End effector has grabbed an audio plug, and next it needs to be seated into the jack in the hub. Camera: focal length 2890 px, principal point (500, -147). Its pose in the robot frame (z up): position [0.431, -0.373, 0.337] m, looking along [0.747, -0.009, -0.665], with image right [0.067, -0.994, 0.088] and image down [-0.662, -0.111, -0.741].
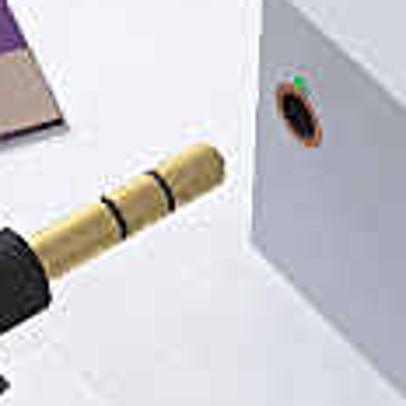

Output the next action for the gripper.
It's lined up and straight, so guide it straight in.
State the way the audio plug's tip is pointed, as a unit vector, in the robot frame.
[0.71, -0.70, 0.00]
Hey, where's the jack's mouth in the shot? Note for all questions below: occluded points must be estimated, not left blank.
(298, 115)
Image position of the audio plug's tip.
(216, 159)
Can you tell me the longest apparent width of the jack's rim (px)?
53 px
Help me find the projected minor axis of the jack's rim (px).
24 px
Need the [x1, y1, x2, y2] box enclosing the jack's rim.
[281, 91, 314, 139]
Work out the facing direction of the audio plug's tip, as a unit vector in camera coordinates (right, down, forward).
[0.74, -0.40, 0.54]
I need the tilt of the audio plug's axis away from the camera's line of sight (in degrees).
65.1 degrees
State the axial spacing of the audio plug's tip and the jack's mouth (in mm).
13 mm
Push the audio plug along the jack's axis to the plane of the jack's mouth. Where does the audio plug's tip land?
(297, 114)
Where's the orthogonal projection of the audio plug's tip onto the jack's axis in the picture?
(217, 161)
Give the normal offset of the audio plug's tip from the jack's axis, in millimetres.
0 mm
